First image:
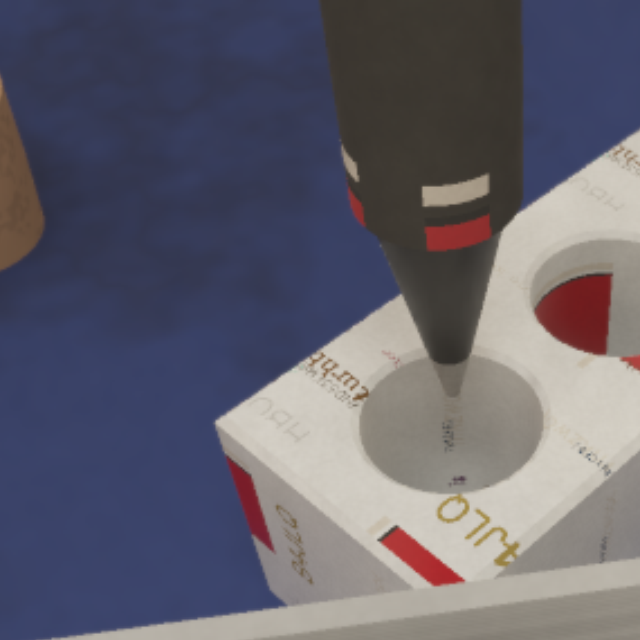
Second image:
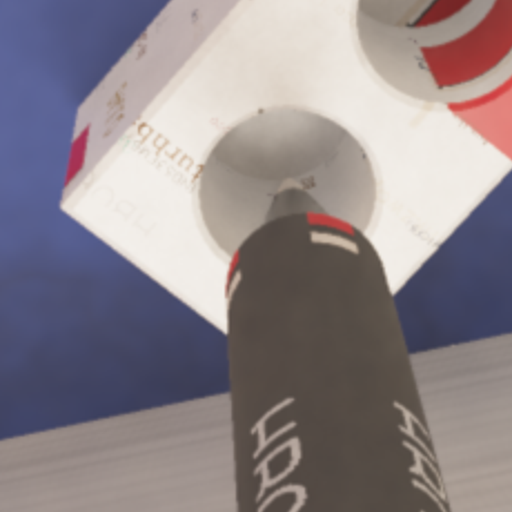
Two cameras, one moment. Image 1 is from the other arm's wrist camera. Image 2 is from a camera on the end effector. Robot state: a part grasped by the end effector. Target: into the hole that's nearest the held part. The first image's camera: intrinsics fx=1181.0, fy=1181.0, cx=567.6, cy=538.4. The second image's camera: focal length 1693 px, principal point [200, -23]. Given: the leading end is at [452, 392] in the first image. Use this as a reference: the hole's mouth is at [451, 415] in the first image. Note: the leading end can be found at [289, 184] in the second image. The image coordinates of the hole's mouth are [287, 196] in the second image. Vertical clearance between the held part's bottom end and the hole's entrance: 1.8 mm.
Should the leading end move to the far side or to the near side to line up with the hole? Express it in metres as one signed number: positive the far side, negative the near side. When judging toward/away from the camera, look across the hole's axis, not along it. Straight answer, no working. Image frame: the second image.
+0.0023
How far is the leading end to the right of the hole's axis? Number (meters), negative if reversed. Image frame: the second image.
+0.0004
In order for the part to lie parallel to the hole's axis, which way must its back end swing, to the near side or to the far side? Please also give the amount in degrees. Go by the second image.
0°
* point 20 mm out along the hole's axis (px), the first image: [441, 297]
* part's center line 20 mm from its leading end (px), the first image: [443, 270]
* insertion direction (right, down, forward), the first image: [-0.03, 0.58, 0.82]
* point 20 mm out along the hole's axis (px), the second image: [297, 260]
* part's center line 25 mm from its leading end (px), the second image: [302, 266]
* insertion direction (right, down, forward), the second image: [-0.01, -0.26, 0.97]
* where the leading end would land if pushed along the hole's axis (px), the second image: [288, 179]
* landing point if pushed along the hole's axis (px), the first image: [453, 401]
